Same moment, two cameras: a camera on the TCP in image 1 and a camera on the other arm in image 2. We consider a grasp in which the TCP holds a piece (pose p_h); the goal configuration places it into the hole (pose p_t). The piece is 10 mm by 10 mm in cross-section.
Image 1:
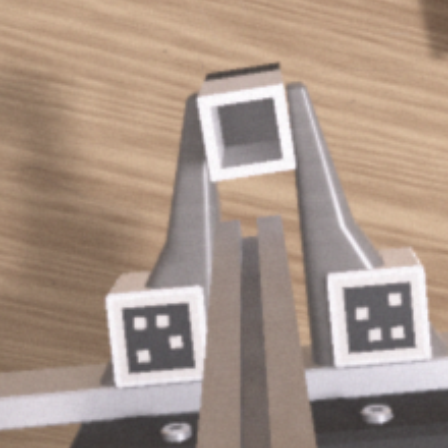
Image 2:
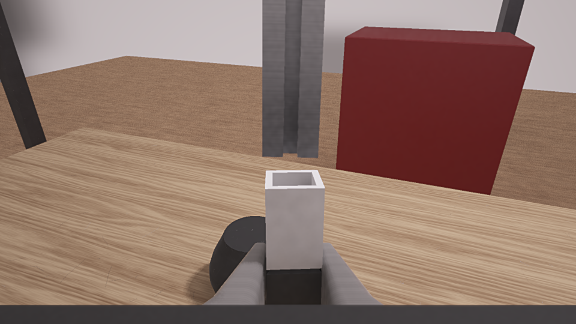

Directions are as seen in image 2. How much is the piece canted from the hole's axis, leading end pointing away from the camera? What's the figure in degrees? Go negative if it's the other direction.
0
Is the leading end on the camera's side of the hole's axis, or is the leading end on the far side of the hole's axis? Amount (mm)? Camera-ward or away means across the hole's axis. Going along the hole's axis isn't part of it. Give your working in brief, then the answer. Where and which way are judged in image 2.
Leading end at (290, 150), hole at (293, 178)
Gap along the axis ≈ 11.3 mm
Pushed straight in, it lands at (289, 204)
Its miss has a component of 25.8 px towards the camera
Scale that way ≈ 1.59 px/mm
Offset = 25.8 / 1.59 = 16.2 mm
=> camera's side, 16.2 mm
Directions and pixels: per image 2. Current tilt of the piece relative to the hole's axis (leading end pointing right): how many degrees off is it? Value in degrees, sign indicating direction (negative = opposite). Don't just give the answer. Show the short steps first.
Leading end at (290, 150)
20 mm back along its center line: (292, 40)
If it were straight, that would be at (290, 40)
The difference has a component of 2.1 px right
At about 5.65 px/mm, that's 2.1 / 5.65 = 0.4 mm
Its tail end leans asin(0.4 / 20) = 1° that way, so its leading end points left
=> -1
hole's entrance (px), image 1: (246, 133)
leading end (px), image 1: (251, 250)
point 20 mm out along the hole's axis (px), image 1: (245, 156)
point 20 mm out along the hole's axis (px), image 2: (293, 96)
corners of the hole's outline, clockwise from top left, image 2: (272, 172), (311, 172), (316, 185), (272, 186)
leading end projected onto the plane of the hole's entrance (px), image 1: (252, 232)
